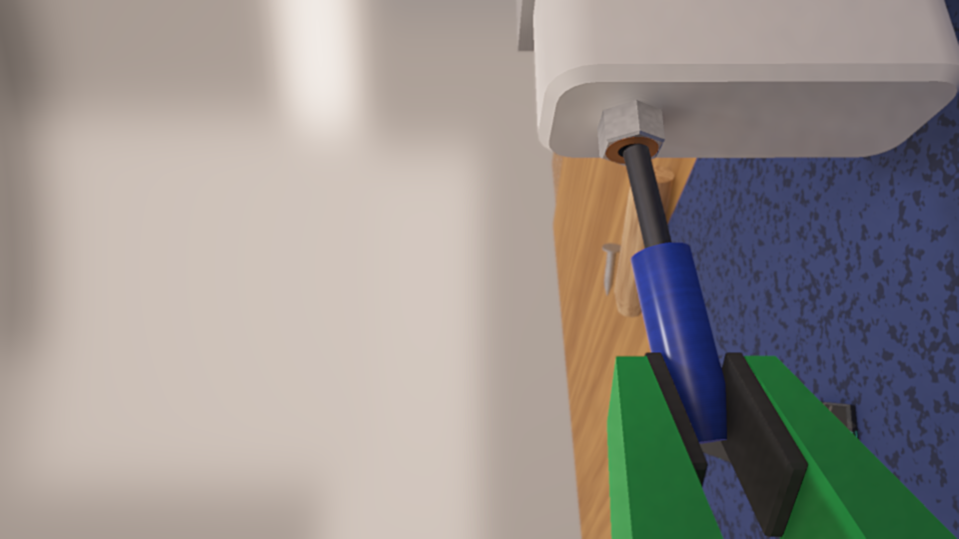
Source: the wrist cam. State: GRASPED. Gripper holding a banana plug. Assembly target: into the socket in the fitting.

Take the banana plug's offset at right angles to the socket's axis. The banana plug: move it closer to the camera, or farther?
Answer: Farther
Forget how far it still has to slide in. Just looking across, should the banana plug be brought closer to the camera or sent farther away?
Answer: farther away
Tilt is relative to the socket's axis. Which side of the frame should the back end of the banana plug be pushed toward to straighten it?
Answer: Left
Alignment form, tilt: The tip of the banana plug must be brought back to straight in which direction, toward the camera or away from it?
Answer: The tip must be brought back 2° away from the camera.
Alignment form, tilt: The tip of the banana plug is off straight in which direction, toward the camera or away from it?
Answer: The tip is off straight by 2° toward the camera.
